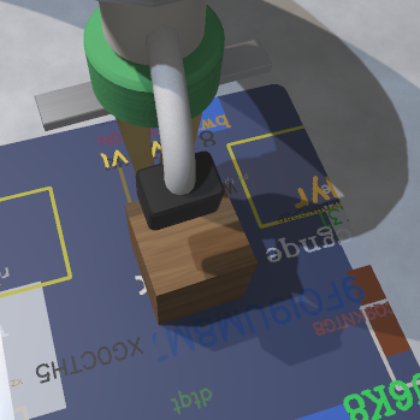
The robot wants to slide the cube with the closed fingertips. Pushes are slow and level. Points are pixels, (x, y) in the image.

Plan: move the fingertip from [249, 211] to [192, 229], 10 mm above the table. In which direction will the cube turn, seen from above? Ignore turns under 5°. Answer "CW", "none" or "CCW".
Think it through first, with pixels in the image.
In the image, it goes mostly left.
The center of mass is at [187, 253]. Projected to the push's height, it's at [186, 265].
The push's line passes above the center of mass.
Pushing left, above the center of mass, turns it counterclockwise.
Answer: CCW
